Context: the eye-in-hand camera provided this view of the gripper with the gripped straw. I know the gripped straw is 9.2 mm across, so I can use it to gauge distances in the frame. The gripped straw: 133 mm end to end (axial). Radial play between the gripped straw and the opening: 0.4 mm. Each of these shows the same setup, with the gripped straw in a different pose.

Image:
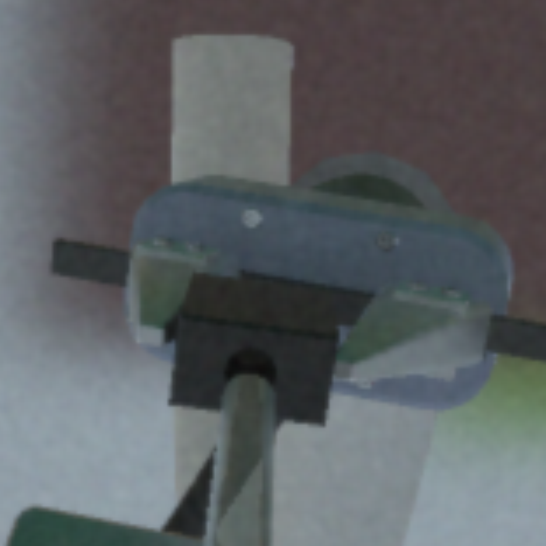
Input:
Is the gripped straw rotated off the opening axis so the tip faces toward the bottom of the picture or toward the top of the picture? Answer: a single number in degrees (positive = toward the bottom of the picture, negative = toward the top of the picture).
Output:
-3.2
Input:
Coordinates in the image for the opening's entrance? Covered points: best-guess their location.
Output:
(250, 373)
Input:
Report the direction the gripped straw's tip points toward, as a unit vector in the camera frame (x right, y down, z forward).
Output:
[0.00, -0.38, 0.92]

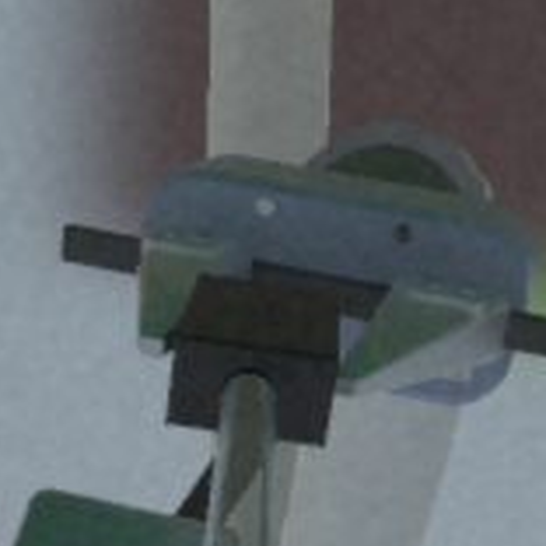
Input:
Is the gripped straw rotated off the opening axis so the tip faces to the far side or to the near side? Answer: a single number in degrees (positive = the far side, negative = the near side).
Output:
+0.8
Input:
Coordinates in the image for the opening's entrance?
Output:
(248, 393)
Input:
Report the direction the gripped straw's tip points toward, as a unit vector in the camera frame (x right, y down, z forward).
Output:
[0.00, -0.38, 0.92]

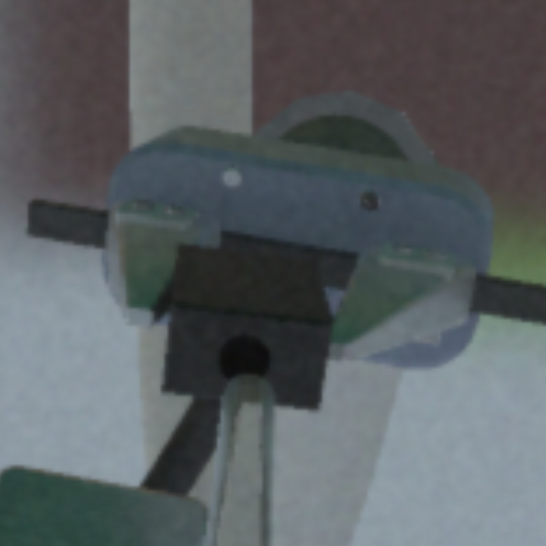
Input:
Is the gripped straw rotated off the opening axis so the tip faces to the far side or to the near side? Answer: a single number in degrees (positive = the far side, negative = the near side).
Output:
+1.3
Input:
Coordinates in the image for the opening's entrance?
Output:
(244, 360)
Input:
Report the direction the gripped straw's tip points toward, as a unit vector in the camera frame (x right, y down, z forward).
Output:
[0.00, -0.38, 0.92]

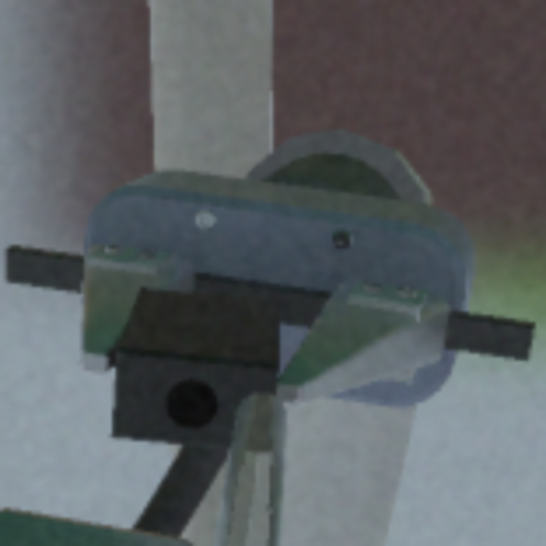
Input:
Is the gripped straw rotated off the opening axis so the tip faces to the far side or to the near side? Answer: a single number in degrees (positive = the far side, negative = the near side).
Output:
+1.7
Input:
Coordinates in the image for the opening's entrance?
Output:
(191, 404)
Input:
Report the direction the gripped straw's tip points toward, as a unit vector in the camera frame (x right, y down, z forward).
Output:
[0.02, -0.35, 0.94]

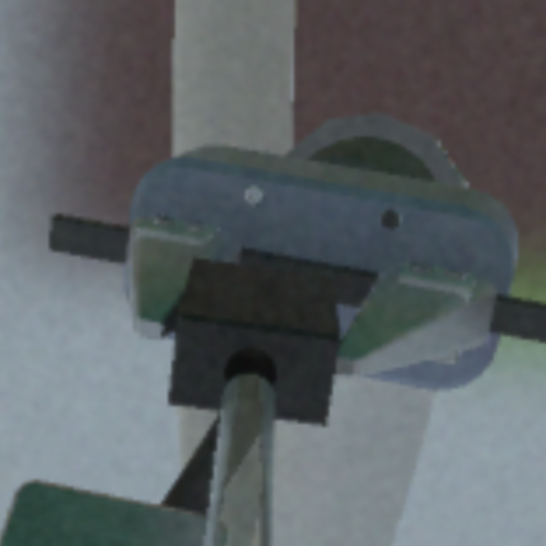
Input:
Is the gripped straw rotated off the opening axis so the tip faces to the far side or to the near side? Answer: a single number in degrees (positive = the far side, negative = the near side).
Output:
0.0
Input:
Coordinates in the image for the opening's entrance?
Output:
(250, 373)
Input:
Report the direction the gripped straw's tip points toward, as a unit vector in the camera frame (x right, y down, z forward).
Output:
[0.00, -0.38, 0.92]

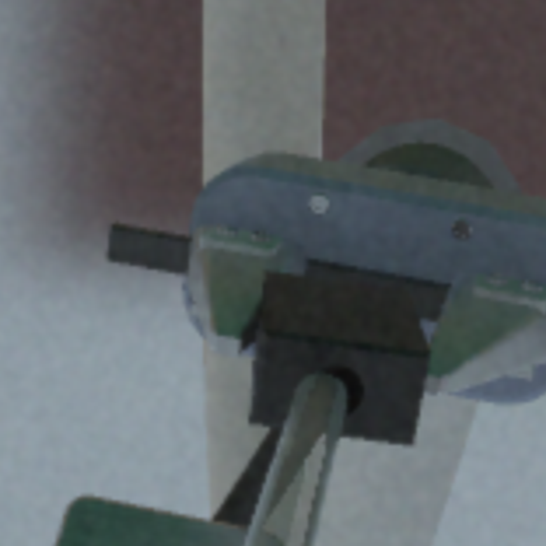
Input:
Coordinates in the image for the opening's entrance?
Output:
(336, 391)
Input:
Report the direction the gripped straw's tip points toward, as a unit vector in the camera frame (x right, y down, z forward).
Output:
[0.11, -0.38, 0.92]

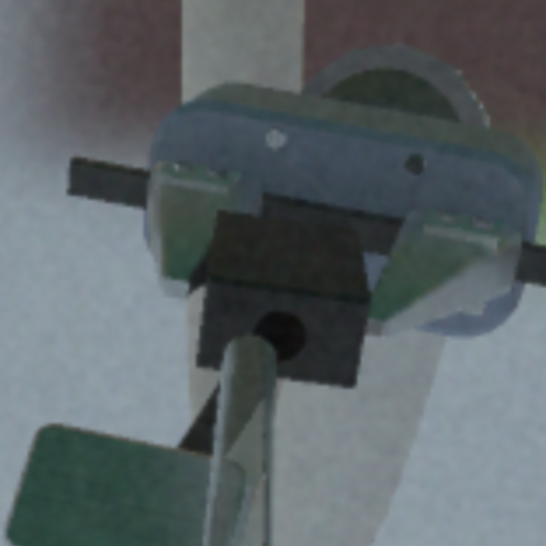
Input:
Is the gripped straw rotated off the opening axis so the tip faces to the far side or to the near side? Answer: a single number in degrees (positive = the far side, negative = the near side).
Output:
+0.1
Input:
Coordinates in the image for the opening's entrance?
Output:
(279, 336)
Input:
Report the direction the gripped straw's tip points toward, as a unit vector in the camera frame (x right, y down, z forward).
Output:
[0.00, -0.44, 0.90]

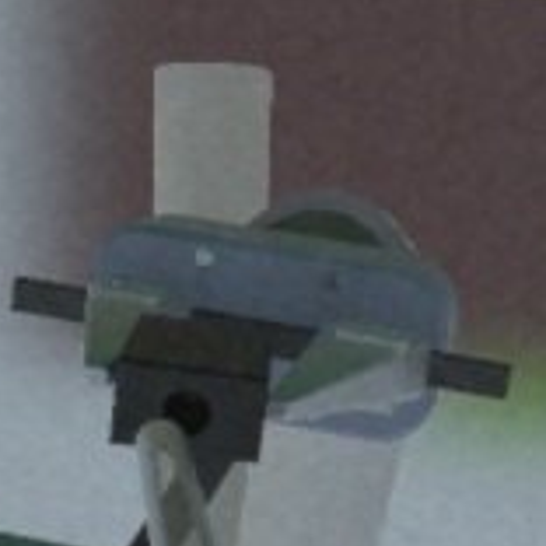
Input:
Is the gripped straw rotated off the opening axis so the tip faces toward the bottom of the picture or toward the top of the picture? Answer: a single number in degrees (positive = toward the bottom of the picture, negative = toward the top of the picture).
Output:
+0.8
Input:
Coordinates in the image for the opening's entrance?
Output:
(186, 413)
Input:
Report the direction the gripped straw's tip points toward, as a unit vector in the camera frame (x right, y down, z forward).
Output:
[-0.13, -0.31, 0.94]
